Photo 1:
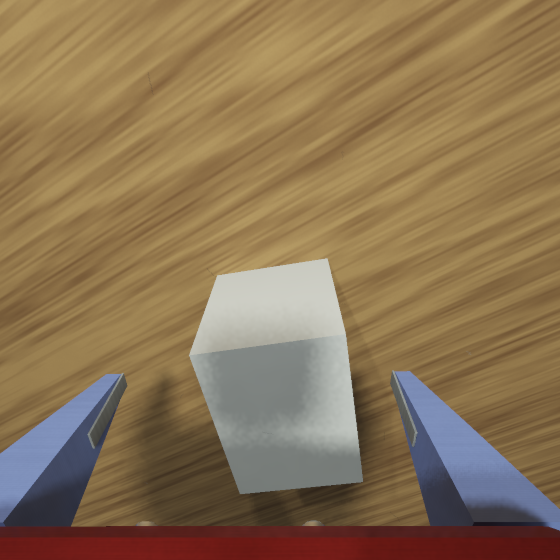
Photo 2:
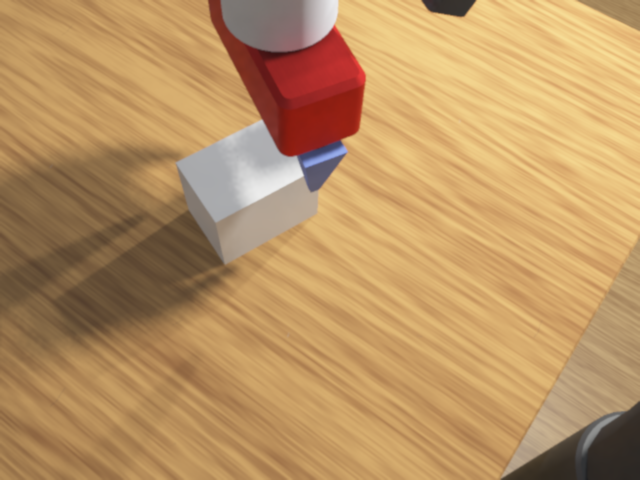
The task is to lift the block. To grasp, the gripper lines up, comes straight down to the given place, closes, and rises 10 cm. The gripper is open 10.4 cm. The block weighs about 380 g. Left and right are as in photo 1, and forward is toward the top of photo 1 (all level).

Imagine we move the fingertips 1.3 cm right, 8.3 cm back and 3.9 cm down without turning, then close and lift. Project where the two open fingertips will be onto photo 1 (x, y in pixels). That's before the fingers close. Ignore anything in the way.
(200, 440) and (377, 439)

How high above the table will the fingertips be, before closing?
4.1 cm

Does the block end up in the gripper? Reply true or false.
true

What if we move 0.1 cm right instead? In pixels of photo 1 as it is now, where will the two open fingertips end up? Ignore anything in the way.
(128, 379) and (394, 376)
